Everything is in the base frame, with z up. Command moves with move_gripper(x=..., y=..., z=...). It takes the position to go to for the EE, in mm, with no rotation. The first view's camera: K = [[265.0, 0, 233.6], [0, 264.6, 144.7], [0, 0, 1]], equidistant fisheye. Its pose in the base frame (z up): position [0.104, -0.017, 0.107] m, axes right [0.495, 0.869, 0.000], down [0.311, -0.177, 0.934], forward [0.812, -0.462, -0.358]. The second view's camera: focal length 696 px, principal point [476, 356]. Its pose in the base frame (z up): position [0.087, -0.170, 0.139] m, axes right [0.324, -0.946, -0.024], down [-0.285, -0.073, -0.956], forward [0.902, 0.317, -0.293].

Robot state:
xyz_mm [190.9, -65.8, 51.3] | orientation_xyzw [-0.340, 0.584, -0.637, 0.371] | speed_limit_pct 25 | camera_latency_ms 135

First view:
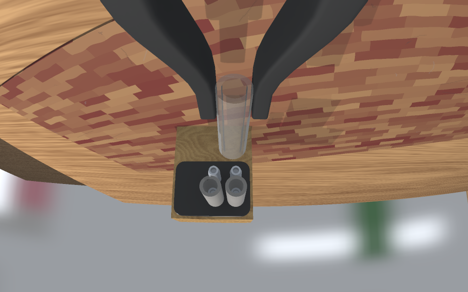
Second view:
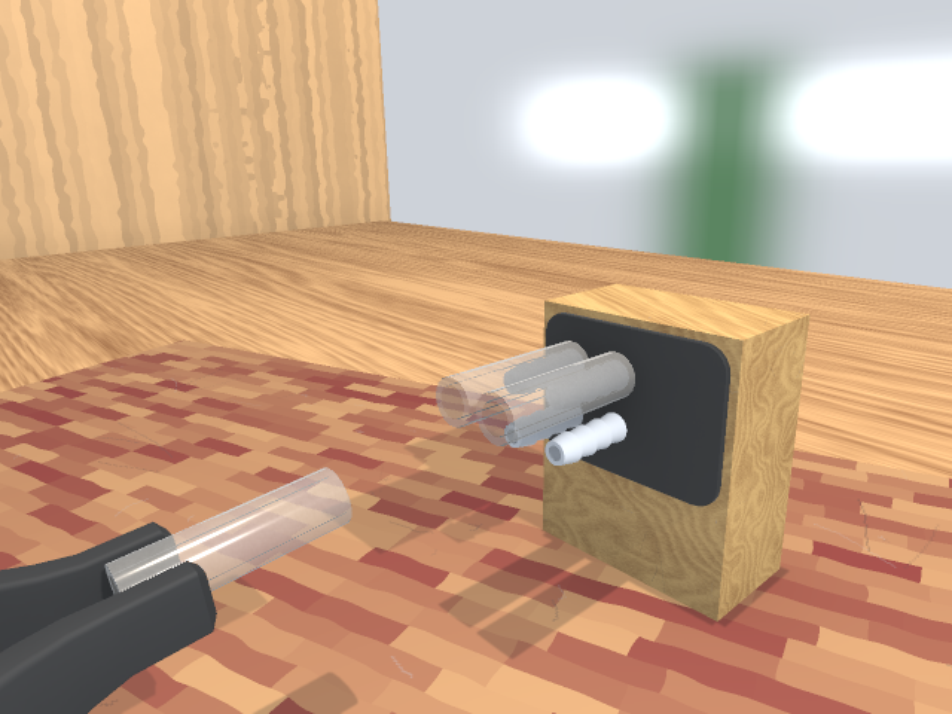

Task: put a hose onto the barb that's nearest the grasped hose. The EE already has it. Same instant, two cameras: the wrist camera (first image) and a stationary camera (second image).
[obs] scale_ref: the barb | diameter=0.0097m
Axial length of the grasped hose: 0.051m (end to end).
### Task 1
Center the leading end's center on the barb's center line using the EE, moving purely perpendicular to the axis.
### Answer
move_gripper(x=192.0, y=-63.9, z=47.0)
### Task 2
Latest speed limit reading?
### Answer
25%
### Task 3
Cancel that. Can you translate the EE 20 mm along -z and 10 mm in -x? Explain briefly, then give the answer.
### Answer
Now at [190.9, -65.8, 51.3]
Move by [-10.0, 0.0, -20.0]
x: 190.9 - 10.0 = 180.9
y: -65.8 + 0.0 = -65.8
z: 51.3 - 20.0 = 31.3
Final answer: move_gripper(x=180.9, y=-65.8, z=31.3)
